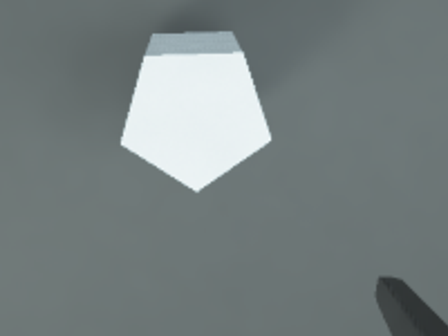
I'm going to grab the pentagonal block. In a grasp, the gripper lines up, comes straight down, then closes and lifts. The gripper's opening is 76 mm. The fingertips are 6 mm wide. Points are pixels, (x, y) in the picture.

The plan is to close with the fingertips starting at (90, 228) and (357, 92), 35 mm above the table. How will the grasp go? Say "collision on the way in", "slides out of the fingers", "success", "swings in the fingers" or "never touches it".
never touches it
